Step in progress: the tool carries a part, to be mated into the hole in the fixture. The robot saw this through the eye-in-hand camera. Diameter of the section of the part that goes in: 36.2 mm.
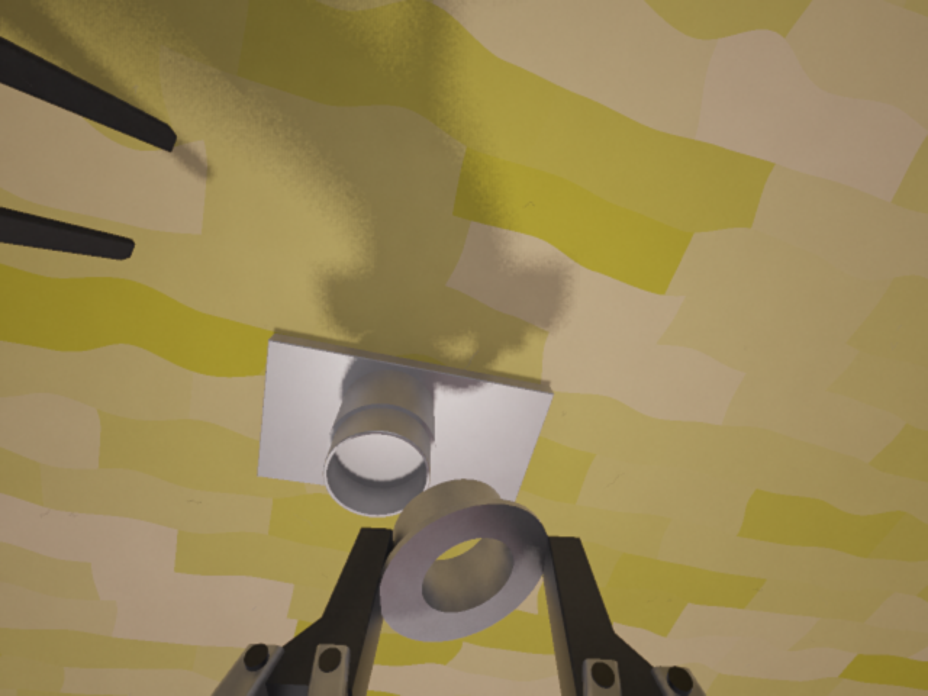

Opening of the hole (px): (377, 476)
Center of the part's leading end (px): (450, 527)
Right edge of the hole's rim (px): (427, 477)
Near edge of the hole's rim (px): (378, 434)
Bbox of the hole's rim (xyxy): [326, 434, 427, 515]
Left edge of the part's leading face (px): (392, 537)
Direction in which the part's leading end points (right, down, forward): [-0.31, -0.36, 0.88]

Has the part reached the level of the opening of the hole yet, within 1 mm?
No
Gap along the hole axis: 32.0 mm
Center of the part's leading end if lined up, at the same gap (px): (365, 544)
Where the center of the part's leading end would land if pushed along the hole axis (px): (446, 462)

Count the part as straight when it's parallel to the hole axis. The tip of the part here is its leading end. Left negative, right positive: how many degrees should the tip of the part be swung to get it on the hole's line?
14°

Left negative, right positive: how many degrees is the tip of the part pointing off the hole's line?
-14°

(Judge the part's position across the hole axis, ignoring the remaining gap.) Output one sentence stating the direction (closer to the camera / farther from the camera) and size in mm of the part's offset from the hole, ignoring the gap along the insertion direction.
The part is 7.5 mm closer to the camera.

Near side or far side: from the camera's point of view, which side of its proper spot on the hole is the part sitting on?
Near side

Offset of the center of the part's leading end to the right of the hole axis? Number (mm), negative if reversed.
25.7

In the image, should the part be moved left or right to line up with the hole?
Left
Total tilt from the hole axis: 14°
